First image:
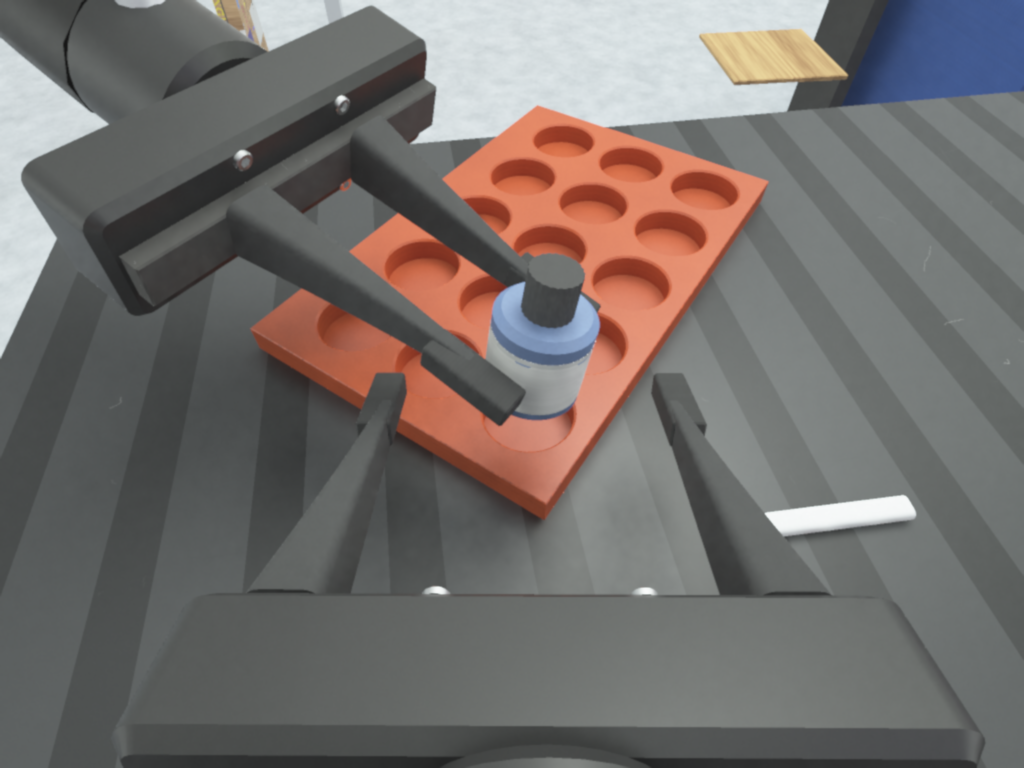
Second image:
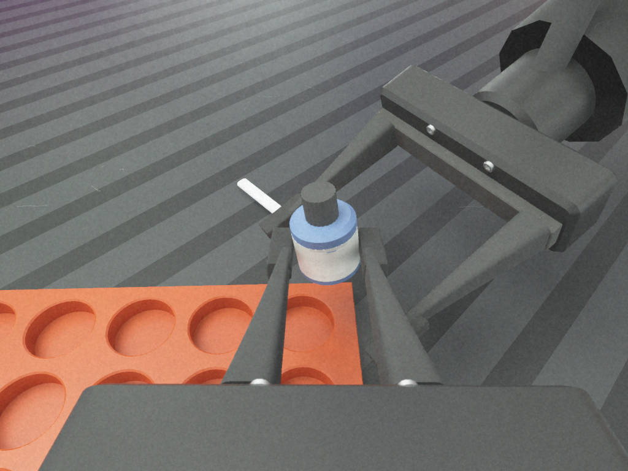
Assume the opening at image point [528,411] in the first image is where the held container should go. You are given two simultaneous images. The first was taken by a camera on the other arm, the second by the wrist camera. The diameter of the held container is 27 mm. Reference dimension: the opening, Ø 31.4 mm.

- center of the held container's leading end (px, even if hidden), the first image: [529, 387]
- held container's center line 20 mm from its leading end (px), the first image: [541, 335]
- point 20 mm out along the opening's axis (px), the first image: [530, 374]
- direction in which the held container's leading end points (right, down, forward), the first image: [-0.13, 0.67, 0.73]
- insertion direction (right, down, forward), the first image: [0.00, 0.62, 0.79]
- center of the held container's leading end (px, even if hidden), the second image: [330, 264]
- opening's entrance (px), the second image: [302, 321]
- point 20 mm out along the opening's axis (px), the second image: [301, 297]
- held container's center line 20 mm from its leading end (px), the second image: [324, 231]
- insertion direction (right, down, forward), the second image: [0.00, 0.69, 0.72]
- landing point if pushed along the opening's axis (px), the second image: [328, 307]
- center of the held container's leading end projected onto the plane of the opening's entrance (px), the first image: [526, 449]
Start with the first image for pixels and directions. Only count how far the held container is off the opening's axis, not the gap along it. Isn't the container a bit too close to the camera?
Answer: Yes
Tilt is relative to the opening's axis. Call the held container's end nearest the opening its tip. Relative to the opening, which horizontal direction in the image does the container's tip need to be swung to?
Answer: Right
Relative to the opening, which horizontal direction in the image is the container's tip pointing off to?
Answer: Left
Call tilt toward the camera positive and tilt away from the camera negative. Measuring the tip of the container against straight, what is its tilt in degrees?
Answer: +5°
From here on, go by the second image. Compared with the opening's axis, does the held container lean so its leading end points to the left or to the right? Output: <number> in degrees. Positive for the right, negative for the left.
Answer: 8
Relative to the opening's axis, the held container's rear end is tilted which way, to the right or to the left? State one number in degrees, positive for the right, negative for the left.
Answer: -8
